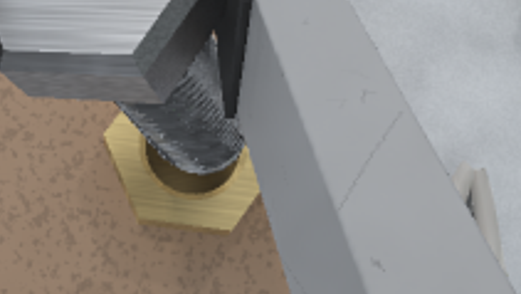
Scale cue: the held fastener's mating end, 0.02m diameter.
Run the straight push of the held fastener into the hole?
No. Tilt the held fastener's back end 14 degrees to the right, pivoting on its lower end. Then guide it straight in.

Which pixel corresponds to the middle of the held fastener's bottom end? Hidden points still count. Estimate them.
[201, 126]

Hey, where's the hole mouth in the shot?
[192, 145]

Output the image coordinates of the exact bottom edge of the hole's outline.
[195, 193]

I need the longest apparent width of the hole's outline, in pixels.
96

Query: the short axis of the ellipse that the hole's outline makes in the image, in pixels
92

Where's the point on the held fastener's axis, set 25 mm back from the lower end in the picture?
[179, 93]

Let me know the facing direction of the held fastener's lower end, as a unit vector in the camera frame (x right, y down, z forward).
[0.28, 0.36, 0.89]

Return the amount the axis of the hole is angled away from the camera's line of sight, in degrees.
13

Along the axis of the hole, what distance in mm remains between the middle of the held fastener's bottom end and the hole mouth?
Unclear when looking along the axis: roughly 13 to 37 mm. A look from the side would help.
